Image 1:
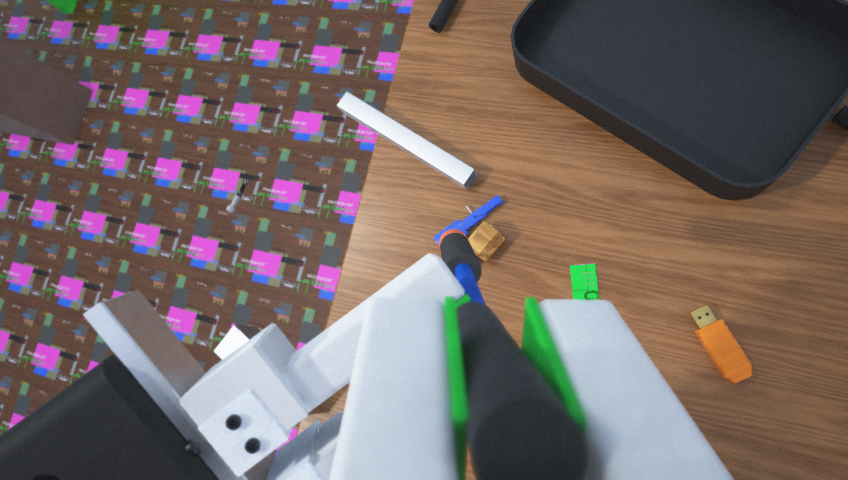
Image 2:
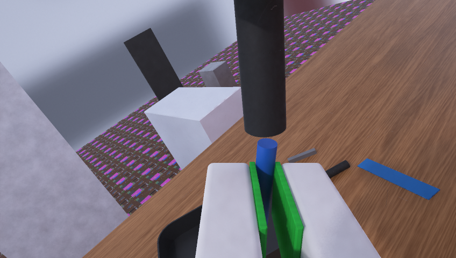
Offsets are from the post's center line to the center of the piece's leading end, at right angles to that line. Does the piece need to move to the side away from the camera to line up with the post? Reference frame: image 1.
Yes
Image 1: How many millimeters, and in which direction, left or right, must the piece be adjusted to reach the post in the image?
2.0 mm, right
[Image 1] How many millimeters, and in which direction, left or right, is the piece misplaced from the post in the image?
2.0 mm, left
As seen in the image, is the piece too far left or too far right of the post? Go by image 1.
Too far left
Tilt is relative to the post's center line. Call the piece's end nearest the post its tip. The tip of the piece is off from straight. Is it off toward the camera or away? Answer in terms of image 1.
away
